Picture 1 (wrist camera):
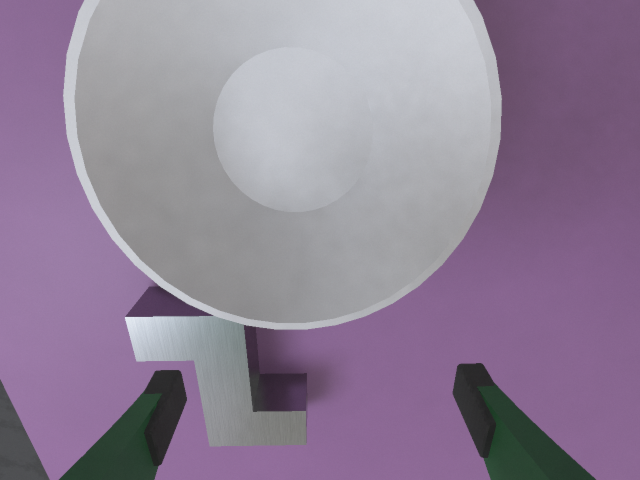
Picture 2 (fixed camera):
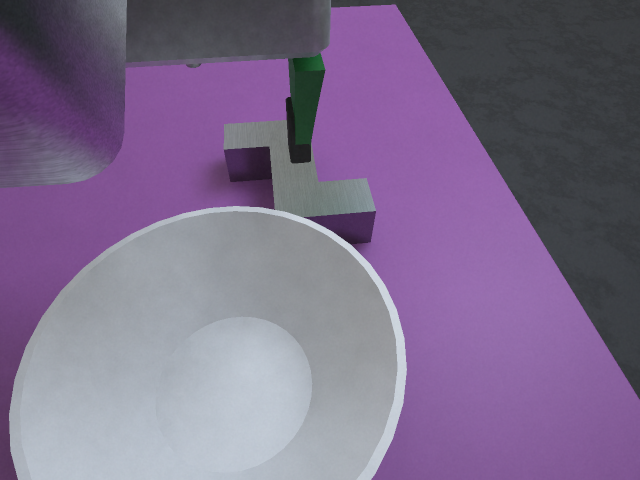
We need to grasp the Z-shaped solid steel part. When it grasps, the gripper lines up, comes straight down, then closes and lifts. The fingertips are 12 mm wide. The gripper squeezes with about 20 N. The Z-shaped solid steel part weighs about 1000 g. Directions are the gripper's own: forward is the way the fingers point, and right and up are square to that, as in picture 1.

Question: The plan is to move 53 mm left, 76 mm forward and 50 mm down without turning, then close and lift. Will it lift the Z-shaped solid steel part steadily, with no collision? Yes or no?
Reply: Yes

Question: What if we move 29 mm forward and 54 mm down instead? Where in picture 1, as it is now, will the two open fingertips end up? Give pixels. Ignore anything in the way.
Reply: [222, 423] and [418, 419]

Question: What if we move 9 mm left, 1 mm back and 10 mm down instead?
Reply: [162, 410] and [425, 404]

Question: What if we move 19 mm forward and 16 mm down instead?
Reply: [206, 378] and [433, 373]

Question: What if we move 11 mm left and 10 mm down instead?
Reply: [159, 405] and [420, 399]
